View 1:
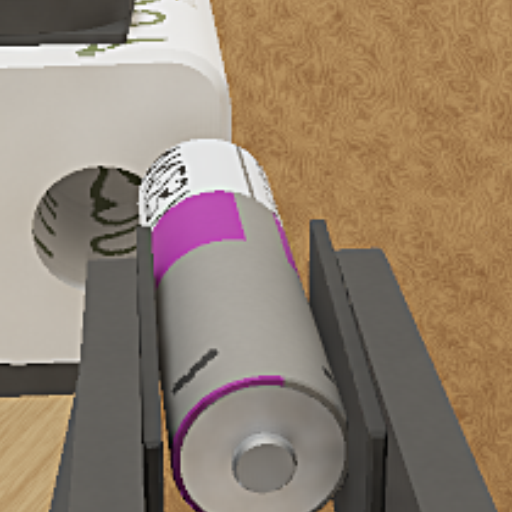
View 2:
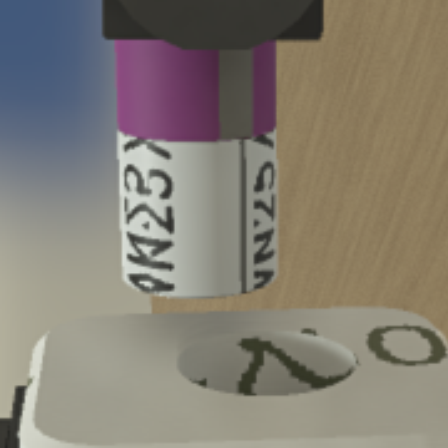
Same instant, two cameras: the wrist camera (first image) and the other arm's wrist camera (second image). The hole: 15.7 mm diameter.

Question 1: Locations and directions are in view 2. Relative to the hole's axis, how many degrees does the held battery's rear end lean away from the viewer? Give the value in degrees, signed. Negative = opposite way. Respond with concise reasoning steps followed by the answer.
If it were straight, the held battery would be seen about 72° from end-on
It's seen about 74° from end-on
Its rear end leans 74 - 72 = 2° away from the viewer, so its tip points toward the viewer
=> 2
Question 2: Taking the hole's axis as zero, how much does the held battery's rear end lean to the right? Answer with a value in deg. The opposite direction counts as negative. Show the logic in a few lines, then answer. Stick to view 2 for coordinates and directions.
Tip at [200, 278]
10 mm back along its center line: [198, 172]
If it were straight, that would be at [198, 173]
The difference has a component of 0.0 px to the right
At about 11.04 px/mm, that's 0.0 / 11.04 = 0.0 mm
Its rear end leans asin(0.0 / 10) = 0° that way
=> 0
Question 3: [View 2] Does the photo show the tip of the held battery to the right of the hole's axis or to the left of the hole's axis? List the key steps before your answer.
Tip at [200, 278], hole at [266, 361]
Gap along the axis ≈ 4.1 mm
Pushed straight in, it lands at [200, 319]
Its miss has a component of 64.7 px to the left
Scale that way ≈ 11.07 px/mm
Offset = 64.7 / 11.07 = 5.8 mm
=> left
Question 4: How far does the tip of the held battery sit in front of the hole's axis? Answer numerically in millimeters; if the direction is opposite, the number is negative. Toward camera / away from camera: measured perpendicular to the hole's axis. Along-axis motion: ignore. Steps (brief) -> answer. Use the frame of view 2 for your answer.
View 2: tip at [200, 278], hole at [266, 361]
View 1: tip at [204, 199], hole at [102, 230]
Let g be the gap along the axis, d the offset away from view 2's camera, and s the offset to the right in view 2
s ≈ -5.8 mm
In view 2 it looks 7.7 mm out along the axis: 0.93 g + 0.36 d + 0.01 s = 7.7
In view 1 it looks 10.9 mm across the axis (right is positive): 1.0 d + 0.01 s = 10.9
Solving: g = 4.1 mm, d = 11.0 mm
=> -11.0
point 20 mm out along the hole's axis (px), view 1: [100, 315]
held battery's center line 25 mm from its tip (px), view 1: [228, 307]
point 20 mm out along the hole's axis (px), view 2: [265, 134]
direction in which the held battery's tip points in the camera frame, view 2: [0.01, 0.95, 0.32]
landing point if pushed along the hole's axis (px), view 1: [202, 184]
